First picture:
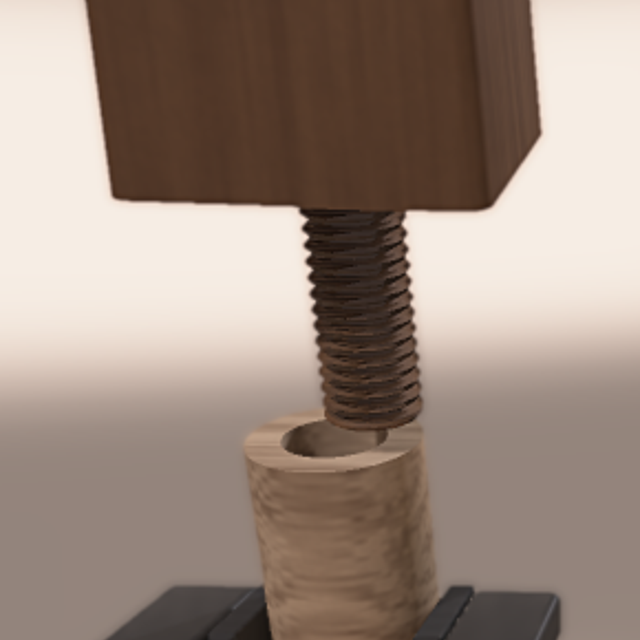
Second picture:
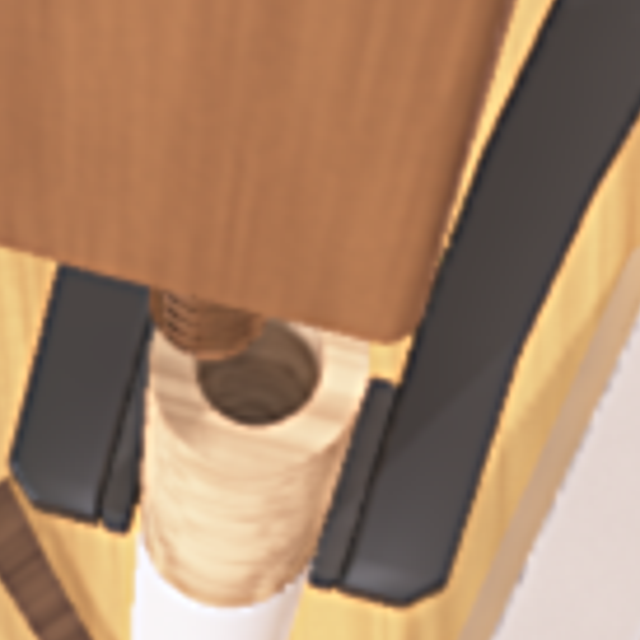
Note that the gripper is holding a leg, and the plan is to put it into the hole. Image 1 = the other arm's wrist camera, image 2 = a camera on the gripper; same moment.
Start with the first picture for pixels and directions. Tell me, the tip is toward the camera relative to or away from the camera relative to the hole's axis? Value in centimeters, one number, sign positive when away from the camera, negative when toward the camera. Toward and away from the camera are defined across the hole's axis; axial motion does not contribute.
-0.23
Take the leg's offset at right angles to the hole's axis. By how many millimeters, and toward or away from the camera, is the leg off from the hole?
2.3 mm toward the camera.
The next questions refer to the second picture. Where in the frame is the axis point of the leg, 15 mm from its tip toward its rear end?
(231, 123)
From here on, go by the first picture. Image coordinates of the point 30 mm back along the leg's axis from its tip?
(332, 25)
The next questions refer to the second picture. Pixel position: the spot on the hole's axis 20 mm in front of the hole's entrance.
(299, 141)
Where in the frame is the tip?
(211, 301)
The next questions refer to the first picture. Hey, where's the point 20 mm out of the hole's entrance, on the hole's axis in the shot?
(304, 194)
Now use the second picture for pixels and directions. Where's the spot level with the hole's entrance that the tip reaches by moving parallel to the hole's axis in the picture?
(208, 327)
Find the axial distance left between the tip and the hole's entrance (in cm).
0.27 cm
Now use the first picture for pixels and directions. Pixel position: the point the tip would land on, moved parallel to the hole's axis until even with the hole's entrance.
(378, 444)
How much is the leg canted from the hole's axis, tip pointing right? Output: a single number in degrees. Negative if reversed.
0
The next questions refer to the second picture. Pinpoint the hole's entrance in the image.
(259, 361)
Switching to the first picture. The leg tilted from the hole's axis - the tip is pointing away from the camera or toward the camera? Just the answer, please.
away
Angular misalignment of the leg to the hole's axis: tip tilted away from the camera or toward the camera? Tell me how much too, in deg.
away, 2°
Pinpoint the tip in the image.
(374, 413)
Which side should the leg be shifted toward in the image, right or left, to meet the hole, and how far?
Left, 3.3 mm
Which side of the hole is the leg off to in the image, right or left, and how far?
Right, 3.3 mm
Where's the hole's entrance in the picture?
(334, 437)
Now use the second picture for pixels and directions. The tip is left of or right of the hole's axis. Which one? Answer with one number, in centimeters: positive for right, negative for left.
-0.36
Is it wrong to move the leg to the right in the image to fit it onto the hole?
No
